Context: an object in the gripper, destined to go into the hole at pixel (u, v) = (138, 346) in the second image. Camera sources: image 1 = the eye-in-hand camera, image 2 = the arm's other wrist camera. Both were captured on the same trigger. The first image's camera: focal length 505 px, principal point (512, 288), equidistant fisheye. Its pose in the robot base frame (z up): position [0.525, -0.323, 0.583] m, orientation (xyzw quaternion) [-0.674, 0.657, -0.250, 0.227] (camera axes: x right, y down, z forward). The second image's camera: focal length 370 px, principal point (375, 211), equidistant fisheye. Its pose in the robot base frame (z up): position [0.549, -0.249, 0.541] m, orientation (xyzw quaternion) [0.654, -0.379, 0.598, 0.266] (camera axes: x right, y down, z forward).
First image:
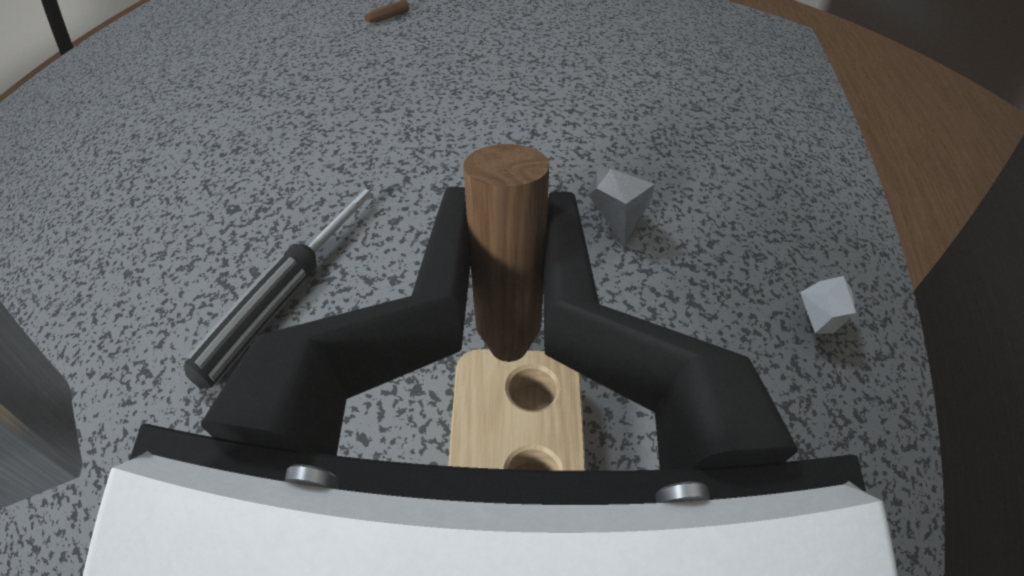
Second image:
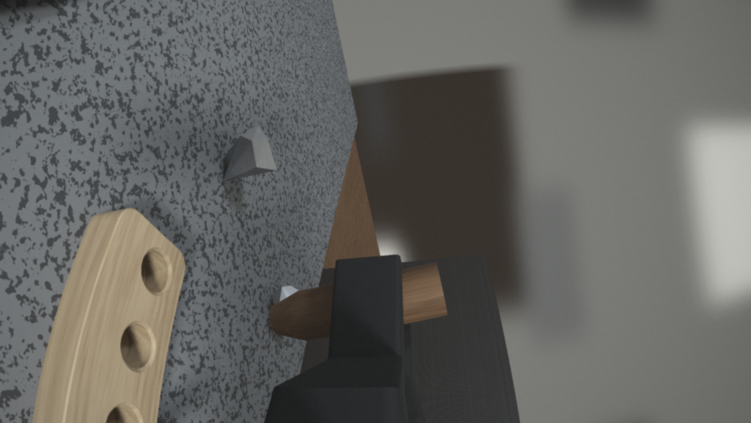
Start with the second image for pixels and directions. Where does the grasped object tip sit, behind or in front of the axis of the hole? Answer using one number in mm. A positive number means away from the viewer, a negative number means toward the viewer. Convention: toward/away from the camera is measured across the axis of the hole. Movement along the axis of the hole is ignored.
-6.0
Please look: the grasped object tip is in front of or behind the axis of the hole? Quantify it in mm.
In front, 6.0 mm
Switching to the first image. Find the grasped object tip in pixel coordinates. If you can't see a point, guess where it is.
(509, 347)
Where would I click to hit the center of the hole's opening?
(533, 472)
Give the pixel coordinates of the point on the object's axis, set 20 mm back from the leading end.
(507, 266)
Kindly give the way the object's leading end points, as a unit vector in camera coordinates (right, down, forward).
[0.01, 0.72, 0.69]
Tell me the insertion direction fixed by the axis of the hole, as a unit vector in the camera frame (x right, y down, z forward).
[-0.04, 0.63, 0.77]
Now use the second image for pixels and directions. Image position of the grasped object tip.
(276, 319)
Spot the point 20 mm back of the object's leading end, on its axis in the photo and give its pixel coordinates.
(357, 306)
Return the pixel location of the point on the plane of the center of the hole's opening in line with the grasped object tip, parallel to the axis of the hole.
(126, 315)
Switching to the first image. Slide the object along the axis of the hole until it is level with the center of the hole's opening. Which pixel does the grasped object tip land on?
(502, 447)
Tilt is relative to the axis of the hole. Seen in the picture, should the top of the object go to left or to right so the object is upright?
right
